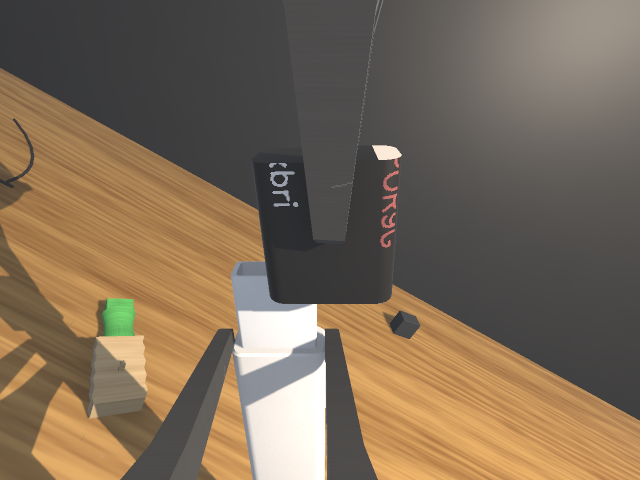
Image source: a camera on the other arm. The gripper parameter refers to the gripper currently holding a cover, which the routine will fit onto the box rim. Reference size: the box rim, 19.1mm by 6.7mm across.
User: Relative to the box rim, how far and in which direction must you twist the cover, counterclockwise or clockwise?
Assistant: Twist it 3° counterclockwise.

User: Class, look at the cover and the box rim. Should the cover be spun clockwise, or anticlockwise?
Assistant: anticlockwise

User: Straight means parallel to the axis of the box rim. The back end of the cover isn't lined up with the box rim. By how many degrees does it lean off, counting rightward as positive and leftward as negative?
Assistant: -2°

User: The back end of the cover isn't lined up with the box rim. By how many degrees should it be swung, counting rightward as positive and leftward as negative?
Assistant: +2°

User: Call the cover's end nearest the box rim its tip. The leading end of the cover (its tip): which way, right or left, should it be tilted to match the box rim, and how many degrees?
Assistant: Left, 2°

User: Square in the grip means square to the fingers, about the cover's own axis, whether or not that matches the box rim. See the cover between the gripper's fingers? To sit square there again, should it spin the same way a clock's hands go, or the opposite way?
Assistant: It should spin the same way as a clock's hands, by 5°.

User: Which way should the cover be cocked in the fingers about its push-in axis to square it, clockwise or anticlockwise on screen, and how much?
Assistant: clockwise, 5°

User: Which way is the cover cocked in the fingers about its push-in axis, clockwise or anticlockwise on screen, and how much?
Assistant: anticlockwise, 5°

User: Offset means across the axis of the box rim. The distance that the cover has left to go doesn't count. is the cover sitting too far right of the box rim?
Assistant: yes

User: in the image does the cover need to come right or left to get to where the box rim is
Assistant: left

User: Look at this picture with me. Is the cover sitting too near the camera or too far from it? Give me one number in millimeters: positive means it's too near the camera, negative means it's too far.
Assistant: +9.2 mm

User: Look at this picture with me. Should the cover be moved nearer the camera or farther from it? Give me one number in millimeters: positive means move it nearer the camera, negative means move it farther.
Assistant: -9.2 mm
